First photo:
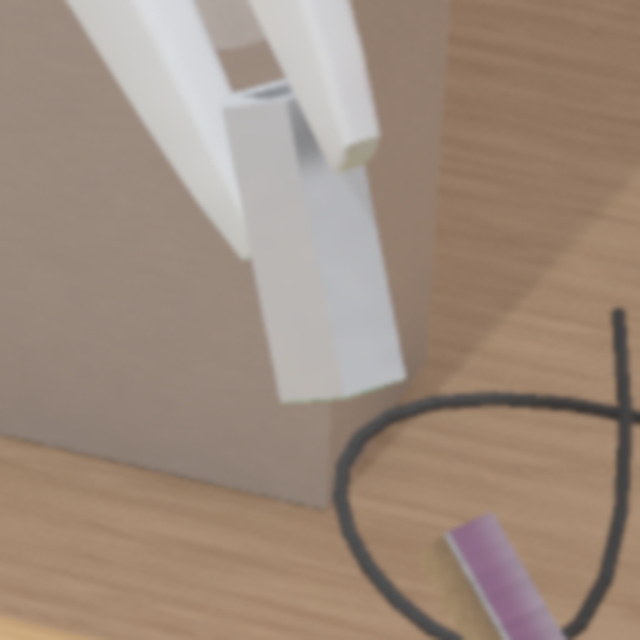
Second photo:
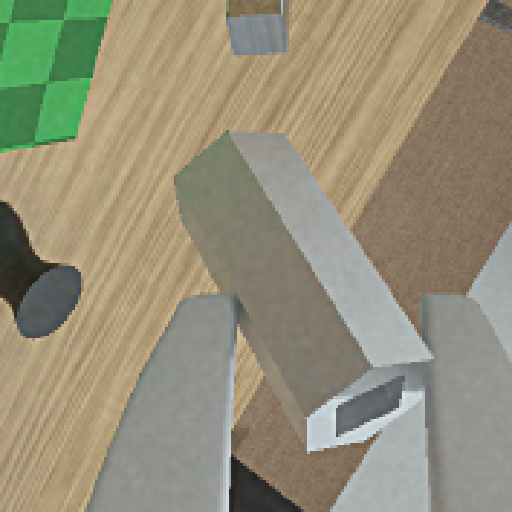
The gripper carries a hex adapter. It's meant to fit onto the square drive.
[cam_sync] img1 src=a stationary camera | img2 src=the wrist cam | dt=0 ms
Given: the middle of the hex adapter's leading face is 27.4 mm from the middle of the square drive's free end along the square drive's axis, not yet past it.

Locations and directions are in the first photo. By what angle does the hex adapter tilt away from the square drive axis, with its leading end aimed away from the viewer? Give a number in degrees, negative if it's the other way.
23
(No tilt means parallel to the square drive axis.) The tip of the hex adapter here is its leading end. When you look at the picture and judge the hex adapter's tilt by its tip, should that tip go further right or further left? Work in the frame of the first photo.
The tip should go further right.
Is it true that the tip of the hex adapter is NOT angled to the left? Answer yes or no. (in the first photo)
no
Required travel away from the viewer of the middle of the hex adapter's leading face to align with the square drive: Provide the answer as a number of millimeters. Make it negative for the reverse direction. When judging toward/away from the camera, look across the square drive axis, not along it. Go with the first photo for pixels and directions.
-0.6
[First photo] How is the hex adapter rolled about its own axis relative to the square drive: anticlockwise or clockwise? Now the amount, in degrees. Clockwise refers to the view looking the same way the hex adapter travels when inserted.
clockwise, 6 degrees
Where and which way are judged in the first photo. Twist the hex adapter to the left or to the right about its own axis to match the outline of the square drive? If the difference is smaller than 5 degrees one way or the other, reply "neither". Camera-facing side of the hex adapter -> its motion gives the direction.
right
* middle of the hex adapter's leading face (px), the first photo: [341, 384]
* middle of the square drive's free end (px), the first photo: [454, 534]
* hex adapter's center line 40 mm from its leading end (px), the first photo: [288, 115]
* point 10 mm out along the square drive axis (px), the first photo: [420, 475]
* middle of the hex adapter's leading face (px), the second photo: [231, 176]
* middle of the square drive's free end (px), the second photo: [257, 35]
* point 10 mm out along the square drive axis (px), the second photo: [253, 79]
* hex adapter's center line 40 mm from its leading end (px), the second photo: [355, 383]
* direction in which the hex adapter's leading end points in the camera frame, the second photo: [-0.46, -0.77, 0.44]
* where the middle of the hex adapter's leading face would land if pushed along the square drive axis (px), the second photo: [244, 46]
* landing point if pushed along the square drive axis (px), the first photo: [434, 546]
